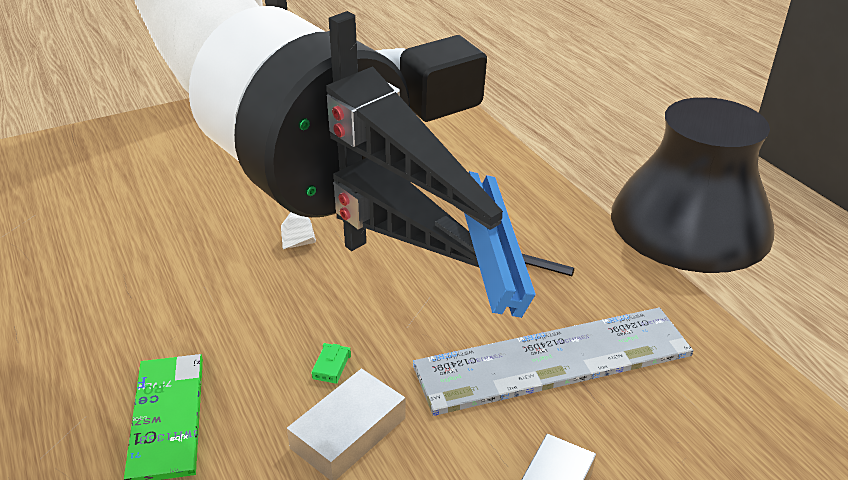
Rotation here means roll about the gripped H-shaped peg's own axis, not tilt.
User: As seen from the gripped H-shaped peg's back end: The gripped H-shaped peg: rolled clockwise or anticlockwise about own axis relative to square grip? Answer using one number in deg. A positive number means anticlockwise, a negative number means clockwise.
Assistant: 20

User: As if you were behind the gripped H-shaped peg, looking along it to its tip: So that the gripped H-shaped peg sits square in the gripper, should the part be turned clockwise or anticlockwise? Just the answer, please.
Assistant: clockwise

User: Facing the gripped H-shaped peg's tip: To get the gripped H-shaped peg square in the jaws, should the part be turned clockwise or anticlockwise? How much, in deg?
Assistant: anticlockwise, 20°

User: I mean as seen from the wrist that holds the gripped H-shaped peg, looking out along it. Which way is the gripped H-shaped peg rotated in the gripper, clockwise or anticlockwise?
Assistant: anticlockwise
